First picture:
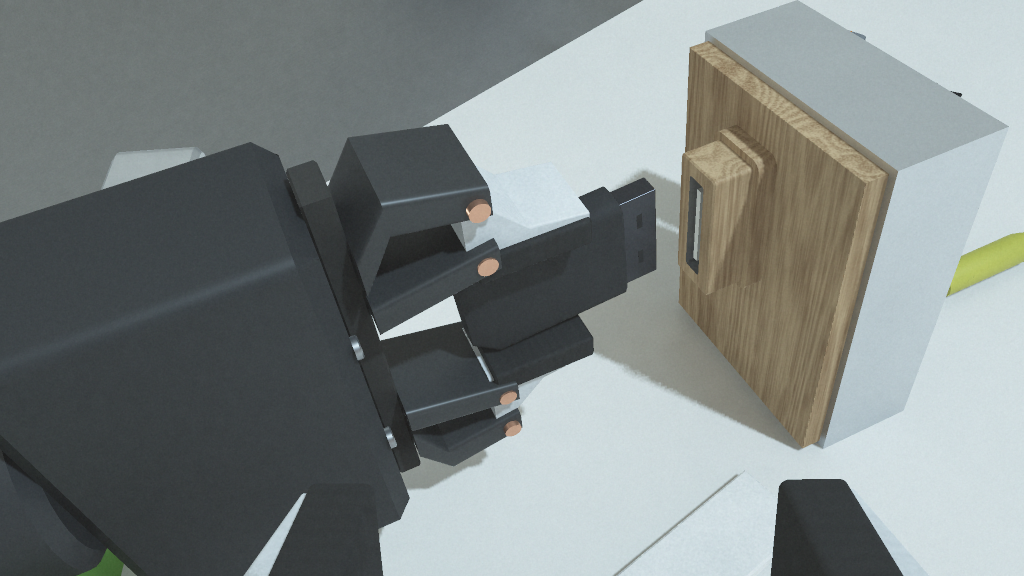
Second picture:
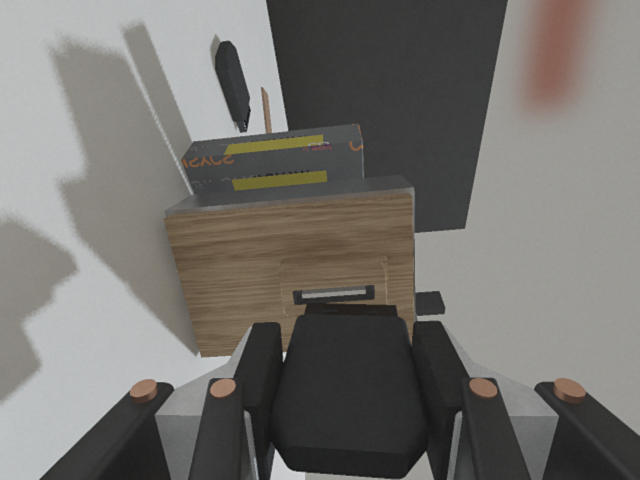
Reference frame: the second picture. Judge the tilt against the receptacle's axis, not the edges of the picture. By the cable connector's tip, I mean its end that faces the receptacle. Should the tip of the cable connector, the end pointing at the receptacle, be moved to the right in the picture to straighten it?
No
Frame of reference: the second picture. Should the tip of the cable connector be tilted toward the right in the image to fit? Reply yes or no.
no
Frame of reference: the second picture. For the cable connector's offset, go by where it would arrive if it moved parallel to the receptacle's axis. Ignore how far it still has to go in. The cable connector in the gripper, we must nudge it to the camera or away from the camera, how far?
Away from the camera, 1.0 mm.
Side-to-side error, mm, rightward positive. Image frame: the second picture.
5.5 mm
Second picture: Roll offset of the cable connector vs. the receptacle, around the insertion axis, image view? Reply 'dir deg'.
cw 4.1
